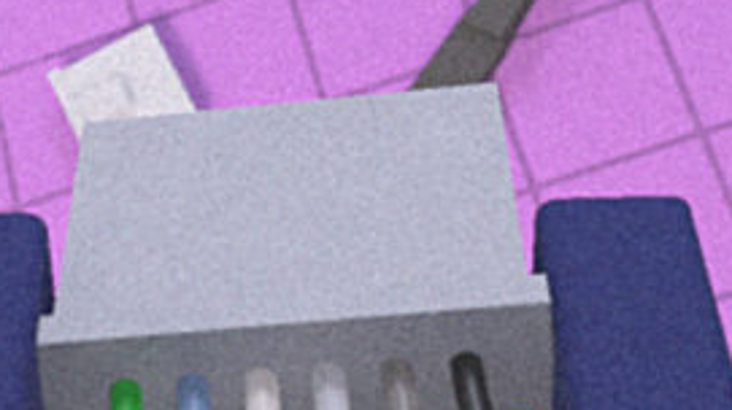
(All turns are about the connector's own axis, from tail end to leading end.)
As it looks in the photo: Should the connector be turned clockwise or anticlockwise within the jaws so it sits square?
Clockwise
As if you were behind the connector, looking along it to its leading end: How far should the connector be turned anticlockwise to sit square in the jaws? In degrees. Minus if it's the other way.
-5
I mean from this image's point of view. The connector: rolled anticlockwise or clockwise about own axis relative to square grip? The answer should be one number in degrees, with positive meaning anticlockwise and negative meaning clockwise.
5
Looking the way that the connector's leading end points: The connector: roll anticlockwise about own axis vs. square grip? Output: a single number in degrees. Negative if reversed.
5
